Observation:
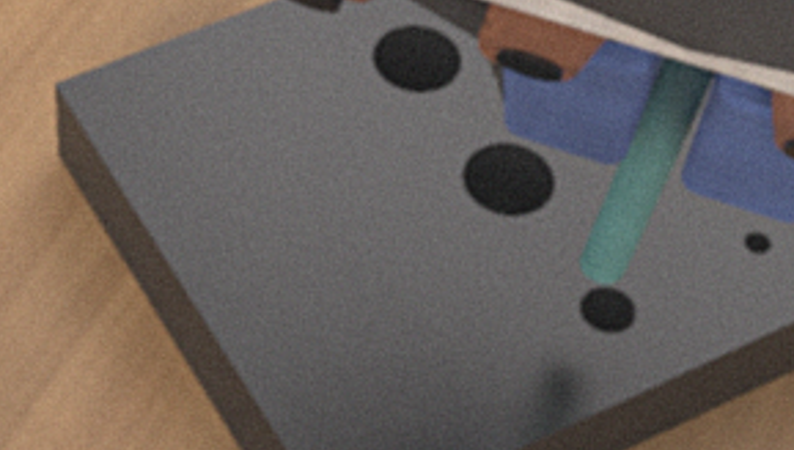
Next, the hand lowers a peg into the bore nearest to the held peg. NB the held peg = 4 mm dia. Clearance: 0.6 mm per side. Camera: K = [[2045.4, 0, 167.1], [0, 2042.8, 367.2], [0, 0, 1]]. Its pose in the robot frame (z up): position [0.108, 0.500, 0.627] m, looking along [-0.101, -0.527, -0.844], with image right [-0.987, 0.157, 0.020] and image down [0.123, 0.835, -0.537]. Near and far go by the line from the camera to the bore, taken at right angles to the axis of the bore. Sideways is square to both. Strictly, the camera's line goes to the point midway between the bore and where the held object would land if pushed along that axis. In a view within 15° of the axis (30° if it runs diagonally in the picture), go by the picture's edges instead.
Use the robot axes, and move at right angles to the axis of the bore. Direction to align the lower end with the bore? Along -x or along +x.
-x
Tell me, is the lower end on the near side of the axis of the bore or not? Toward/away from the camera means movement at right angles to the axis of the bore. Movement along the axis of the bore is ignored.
Yes
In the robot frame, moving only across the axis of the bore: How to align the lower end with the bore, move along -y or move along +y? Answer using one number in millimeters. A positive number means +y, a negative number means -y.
-1
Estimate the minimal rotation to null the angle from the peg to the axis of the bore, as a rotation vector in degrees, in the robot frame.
[1, 2, 0]
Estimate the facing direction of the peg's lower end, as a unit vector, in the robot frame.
[0.04, -0.02, -1.00]
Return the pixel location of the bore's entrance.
(607, 310)
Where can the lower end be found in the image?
(602, 264)
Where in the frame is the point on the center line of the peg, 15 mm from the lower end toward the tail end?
(649, 158)
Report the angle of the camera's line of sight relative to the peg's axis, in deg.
38
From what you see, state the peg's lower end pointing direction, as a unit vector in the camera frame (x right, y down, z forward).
[-0.06, 0.52, 0.85]
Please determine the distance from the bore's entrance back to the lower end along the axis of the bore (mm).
9
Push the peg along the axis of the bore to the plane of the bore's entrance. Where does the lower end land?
(582, 324)
